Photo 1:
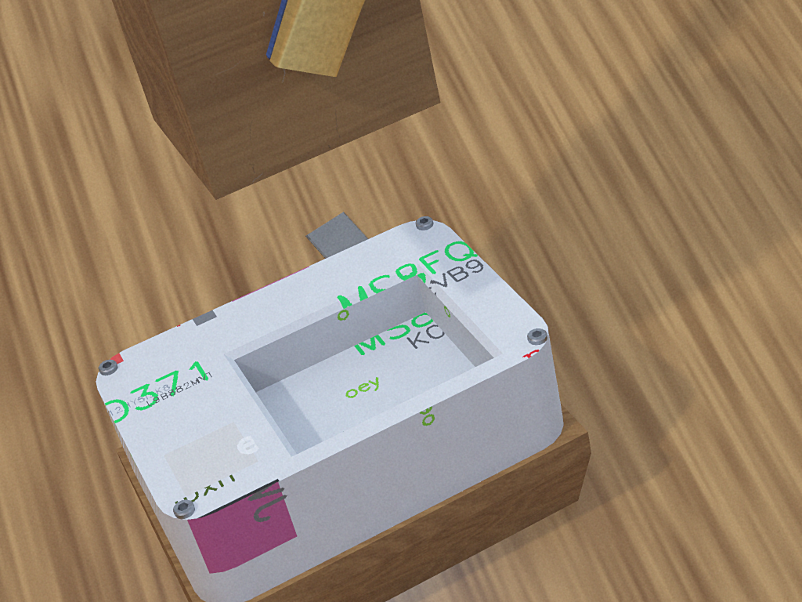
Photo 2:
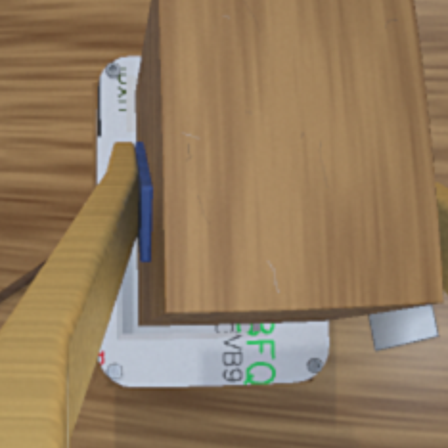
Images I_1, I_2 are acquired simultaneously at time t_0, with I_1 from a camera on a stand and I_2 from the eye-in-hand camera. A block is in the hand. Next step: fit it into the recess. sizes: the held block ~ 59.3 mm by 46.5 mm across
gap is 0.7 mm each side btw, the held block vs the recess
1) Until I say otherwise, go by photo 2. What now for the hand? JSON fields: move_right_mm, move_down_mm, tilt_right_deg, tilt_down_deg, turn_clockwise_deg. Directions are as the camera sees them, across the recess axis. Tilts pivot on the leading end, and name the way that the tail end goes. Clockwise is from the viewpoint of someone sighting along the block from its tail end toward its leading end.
{"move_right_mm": 0.1, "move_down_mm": -0.3, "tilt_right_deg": 0, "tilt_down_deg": 0, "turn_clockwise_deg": 0}
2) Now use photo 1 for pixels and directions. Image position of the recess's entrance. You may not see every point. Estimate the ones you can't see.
(359, 353)
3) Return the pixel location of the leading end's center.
(293, 111)
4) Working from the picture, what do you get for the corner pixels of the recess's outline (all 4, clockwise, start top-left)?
(232, 354), (415, 269), (493, 352), (295, 449)
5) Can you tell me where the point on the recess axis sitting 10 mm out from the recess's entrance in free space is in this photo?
(351, 327)
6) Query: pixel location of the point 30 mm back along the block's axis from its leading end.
(262, 3)
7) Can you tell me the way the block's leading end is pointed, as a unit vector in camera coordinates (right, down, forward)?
[0.19, 0.77, 0.61]
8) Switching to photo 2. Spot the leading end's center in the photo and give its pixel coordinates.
(229, 205)
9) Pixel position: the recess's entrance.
(191, 245)
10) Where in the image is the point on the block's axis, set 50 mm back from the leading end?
(272, 160)
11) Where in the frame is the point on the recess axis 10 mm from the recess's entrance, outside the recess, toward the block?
(195, 241)
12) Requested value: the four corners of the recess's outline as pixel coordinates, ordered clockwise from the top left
(121, 159), (255, 159), (261, 331), (122, 334)
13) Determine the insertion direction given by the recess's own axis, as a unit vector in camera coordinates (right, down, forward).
[0.00, 0.26, 0.97]
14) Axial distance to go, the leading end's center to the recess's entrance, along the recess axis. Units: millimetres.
80.3 mm
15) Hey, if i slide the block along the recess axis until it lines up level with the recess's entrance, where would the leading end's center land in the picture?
(191, 246)
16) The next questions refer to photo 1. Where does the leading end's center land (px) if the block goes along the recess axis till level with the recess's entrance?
(360, 353)
